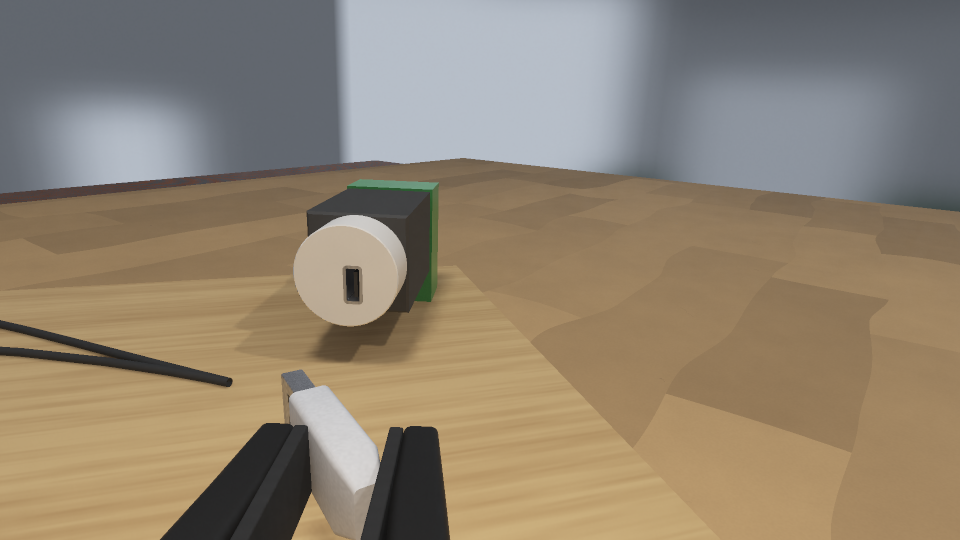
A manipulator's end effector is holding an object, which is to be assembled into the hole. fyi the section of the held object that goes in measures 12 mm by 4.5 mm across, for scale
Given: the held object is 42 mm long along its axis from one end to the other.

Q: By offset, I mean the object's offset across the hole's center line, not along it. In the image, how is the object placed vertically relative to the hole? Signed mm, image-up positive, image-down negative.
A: +3 mm
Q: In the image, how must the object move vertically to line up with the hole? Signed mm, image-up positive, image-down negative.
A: -3 mm
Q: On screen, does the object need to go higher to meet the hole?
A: No
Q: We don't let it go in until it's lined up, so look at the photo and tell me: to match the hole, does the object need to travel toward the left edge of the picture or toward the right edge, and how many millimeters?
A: Toward the left edge, 11 mm
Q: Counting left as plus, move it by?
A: 11 mm
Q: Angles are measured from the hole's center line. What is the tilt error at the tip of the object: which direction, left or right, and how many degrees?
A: Left, 36°
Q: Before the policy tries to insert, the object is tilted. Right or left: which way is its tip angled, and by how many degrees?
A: Left, 36 degrees
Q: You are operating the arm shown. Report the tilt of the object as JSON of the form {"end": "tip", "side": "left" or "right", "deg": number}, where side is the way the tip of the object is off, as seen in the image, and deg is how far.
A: {"end": "tip", "side": "left", "deg": 36}
